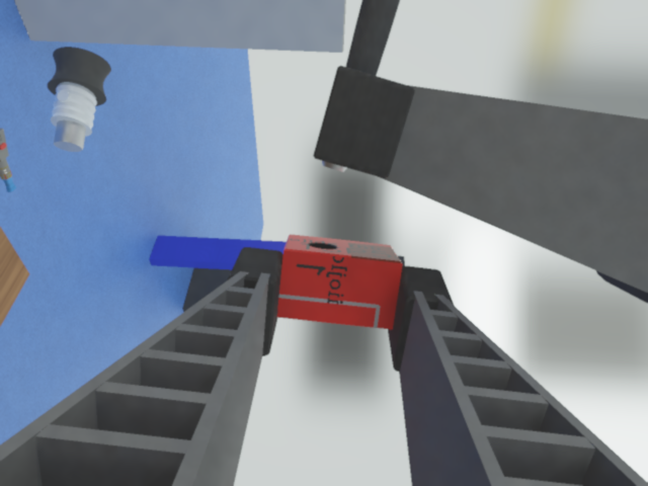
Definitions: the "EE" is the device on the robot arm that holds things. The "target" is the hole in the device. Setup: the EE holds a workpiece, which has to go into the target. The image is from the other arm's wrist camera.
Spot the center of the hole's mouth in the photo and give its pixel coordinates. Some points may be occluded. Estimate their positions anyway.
(322, 245)
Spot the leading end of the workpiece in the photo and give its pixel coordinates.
(333, 168)
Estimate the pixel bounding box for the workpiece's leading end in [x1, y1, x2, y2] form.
[322, 165, 343, 171]
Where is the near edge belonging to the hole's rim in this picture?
(322, 248)
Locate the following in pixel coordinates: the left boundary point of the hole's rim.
(308, 244)
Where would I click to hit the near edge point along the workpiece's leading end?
(333, 169)
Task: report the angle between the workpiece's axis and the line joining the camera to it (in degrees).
87°
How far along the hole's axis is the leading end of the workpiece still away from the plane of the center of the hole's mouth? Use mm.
18 mm
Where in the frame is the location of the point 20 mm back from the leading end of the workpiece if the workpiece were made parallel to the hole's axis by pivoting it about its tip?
(343, 76)
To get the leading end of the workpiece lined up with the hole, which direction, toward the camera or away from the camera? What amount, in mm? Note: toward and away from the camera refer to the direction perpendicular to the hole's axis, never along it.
away, 1 mm
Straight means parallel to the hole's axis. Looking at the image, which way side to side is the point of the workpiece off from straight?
Left
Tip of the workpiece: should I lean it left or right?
Right.
